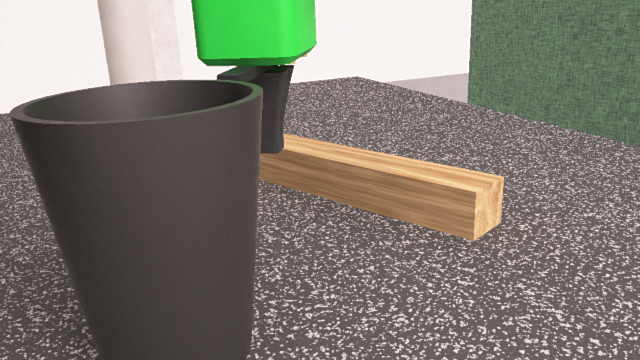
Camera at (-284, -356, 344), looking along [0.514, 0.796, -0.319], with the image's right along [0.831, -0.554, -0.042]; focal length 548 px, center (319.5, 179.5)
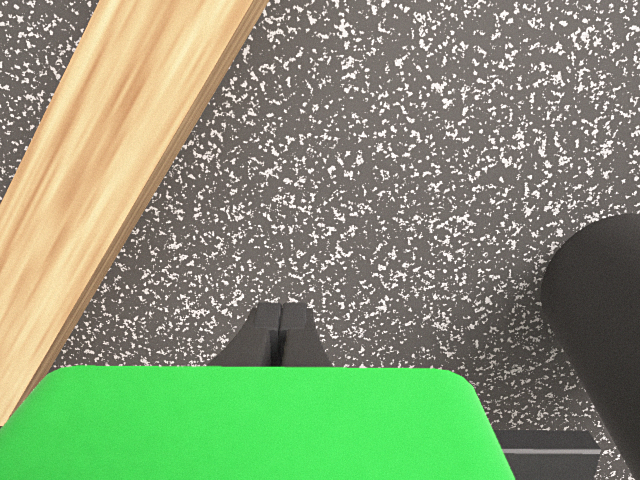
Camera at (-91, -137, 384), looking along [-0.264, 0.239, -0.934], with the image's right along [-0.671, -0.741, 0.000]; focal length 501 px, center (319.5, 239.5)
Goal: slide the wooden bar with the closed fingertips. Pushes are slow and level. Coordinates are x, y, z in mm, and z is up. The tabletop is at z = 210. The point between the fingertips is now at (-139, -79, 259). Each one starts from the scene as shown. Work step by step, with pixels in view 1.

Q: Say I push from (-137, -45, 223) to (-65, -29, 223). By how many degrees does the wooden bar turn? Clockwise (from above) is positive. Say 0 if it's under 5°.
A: Center of mass: (346, 173)
Path: (251, 191) to (327, 164)
Looking along the push, its line passes 30 mm left of the center of mass.
Pushing on the left turns it clockwise.
Answer: 21

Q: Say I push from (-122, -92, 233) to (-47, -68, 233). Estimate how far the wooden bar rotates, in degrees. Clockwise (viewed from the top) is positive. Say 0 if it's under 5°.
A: Center of mass: (346, 173)
Path: (307, 189) to (378, 157)
Looking along the push, its line passes 14 mm right of the center of mass.
Pushing on the right turns it counterclockwise.
Answer: -24

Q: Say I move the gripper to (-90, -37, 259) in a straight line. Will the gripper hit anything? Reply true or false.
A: Path of the gripper's tip: (269, 150) to (302, 125)
Height above the table: 49 mm to 49 mm
Nothing is in the way.
Answer: false

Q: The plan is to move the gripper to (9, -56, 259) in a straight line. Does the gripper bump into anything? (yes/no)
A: Path of the gripper's tip: (269, 150) to (425, 108)
Height above the table: 49 mm to 49 mm
Nothing is in the way.
Answer: no

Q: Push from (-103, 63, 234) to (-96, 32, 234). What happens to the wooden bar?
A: Center of mass: (346, 173)
Path: (227, 136) to (252, 141)
Looking along the push, its line passes 4 mm right of the center of mass.
That leaves almost no lever to turn it.
Answer: It slides along with almost no turn.

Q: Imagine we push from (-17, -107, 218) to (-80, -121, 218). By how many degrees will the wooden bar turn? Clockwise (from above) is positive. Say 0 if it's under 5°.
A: Center of mass: (346, 173)
Path: (449, 183) to (392, 211)
Looking along the push, its line passes 57 mm left of the center of mass.
Pushing on the left turns it clockwise.
Answer: 24
